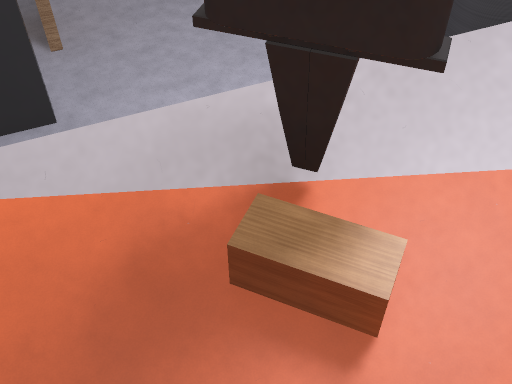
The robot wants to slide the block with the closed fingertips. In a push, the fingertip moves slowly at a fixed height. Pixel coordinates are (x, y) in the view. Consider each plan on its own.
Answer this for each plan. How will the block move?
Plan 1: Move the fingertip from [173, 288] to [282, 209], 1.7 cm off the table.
It slides, and turns clockwise by about 50° (seen from above).
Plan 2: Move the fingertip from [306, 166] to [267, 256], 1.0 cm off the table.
It slides, and turns counterclockwise by about 30° (seen from above).
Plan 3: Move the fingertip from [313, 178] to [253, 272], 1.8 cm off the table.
It slides, and turns counterclockwise by about 50° (seen from above).
